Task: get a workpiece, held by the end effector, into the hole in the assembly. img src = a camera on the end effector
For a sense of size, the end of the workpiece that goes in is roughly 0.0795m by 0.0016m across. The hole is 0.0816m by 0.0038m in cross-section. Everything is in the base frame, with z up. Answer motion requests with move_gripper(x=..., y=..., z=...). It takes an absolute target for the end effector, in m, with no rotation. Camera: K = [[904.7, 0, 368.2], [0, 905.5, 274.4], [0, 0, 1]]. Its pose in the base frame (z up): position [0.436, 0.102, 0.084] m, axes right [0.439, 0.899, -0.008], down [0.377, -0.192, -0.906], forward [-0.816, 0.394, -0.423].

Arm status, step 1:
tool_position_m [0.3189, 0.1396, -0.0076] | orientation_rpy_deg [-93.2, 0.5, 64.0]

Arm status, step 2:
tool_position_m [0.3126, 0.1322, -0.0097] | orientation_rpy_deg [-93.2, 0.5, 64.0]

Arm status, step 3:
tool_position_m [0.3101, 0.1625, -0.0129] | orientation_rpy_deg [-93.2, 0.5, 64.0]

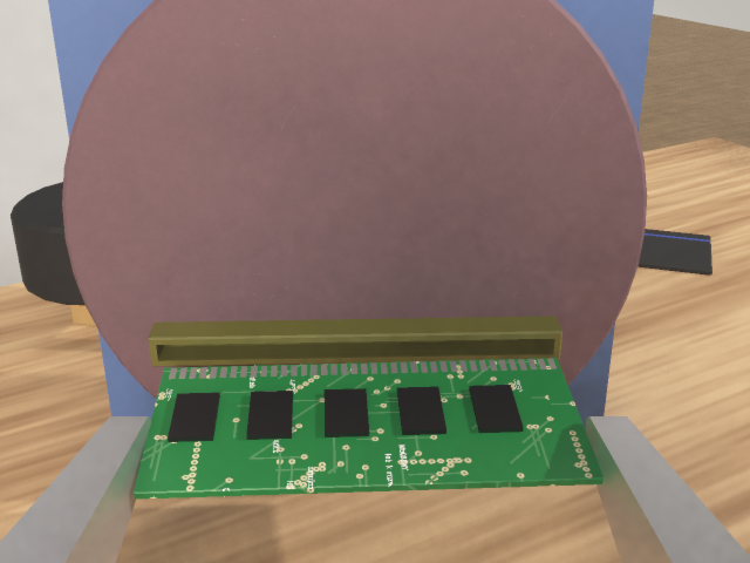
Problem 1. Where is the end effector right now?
[0.3101, 0.1625, -0.0129]
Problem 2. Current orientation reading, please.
[-93.2, 0.5, 64.0]
